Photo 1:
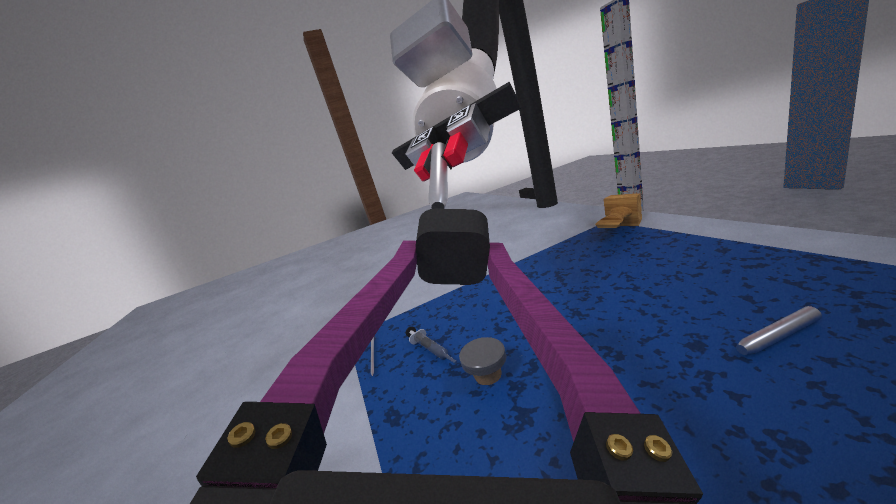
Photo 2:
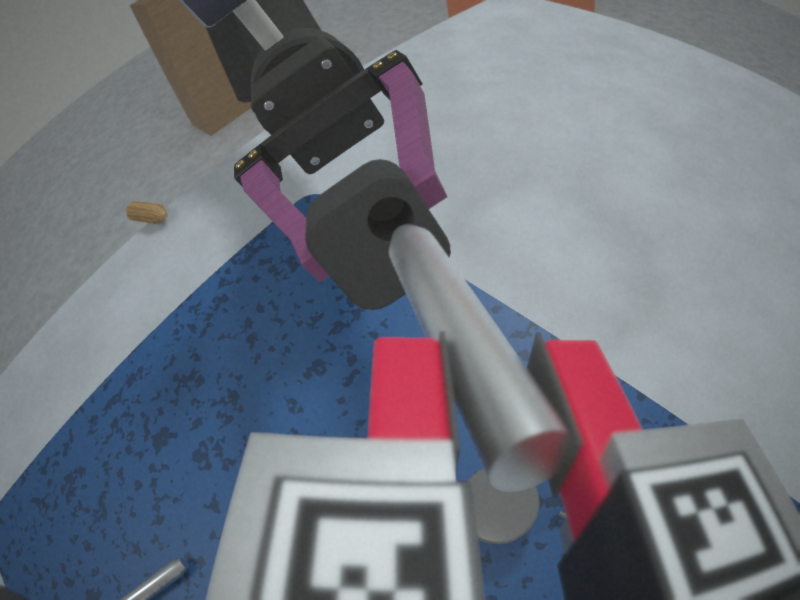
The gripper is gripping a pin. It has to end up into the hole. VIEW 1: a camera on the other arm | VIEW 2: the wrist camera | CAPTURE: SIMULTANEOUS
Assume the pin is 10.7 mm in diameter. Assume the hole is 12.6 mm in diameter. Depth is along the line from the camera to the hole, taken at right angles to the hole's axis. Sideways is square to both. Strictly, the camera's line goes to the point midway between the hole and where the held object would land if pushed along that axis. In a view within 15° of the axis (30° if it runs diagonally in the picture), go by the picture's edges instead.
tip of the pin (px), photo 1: (437,207)
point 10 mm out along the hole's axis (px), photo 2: (396,233)
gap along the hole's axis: 16.3 mm
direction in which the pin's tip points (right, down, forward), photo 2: [-0.21, -0.50, 0.84]
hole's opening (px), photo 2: (390,219)
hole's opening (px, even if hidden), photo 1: (439,227)
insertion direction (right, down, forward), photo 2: [-0.17, -0.50, 0.85]
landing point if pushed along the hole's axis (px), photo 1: (436,227)
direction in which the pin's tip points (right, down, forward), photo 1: [0.01, 0.68, -0.73]
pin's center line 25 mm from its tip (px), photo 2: (436,289)
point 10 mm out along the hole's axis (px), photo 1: (440,215)
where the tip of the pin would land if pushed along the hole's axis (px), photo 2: (395,215)
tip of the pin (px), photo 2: (406,238)
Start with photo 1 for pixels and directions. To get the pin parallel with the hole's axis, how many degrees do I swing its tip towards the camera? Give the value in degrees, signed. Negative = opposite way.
-1
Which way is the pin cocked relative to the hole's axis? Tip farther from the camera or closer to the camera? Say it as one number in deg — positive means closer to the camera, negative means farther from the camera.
+1
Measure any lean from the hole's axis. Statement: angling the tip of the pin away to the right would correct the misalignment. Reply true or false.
false
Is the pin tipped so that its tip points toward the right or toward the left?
Its tip points toward the right.
